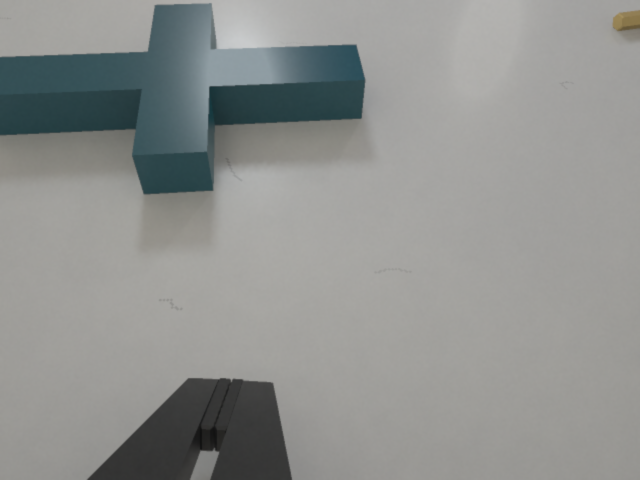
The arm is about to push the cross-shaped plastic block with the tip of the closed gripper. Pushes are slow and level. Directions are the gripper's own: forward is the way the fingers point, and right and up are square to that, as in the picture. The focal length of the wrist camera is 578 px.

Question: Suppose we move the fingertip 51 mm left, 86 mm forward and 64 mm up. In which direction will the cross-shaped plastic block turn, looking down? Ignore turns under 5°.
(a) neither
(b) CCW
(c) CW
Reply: c
